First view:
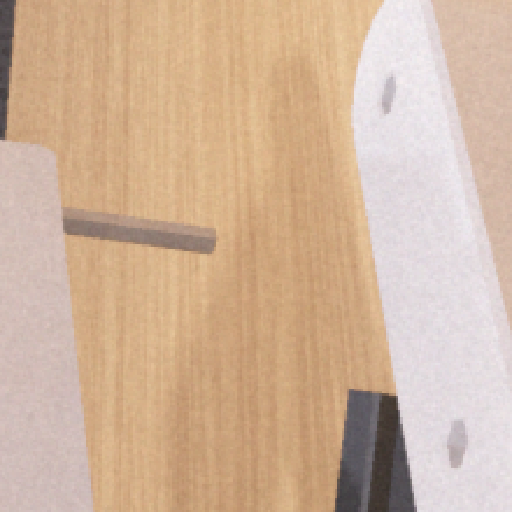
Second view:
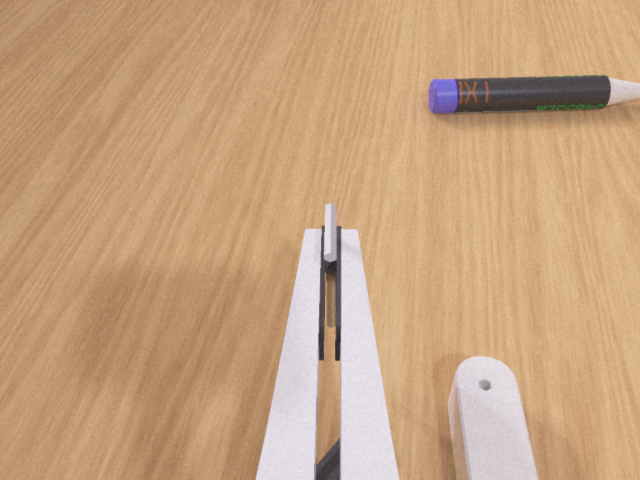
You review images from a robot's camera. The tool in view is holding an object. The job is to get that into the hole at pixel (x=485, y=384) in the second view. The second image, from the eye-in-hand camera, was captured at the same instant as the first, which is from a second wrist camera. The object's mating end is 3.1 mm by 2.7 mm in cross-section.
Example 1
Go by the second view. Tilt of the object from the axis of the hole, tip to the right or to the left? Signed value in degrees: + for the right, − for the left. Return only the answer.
1
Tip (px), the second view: [331, 324]
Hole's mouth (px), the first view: [386, 94]
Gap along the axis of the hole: 1.6 mm
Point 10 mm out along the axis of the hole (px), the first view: [267, 75]

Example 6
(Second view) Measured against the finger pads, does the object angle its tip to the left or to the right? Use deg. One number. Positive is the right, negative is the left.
1
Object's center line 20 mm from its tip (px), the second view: [331, 276]

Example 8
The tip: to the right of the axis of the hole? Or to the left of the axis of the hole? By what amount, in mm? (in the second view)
Left, 43.3 mm

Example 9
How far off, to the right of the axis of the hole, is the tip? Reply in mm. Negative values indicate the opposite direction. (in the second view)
-43.3
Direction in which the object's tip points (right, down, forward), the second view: [0.02, 0.71, 0.70]

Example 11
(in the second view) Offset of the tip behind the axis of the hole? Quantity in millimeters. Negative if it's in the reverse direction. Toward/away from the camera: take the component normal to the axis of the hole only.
9.5

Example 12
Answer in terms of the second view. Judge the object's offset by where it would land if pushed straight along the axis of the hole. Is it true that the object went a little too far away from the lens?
Yes
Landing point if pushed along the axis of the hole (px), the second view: [331, 327]
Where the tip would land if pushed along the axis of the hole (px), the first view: [228, 243]
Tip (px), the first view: [214, 241]
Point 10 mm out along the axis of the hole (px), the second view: [492, 362]
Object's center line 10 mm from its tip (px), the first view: [124, 229]

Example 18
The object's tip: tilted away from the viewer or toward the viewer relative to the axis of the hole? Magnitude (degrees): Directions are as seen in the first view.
Toward, 1 degree

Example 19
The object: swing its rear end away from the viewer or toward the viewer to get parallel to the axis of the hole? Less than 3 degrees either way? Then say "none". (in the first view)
none
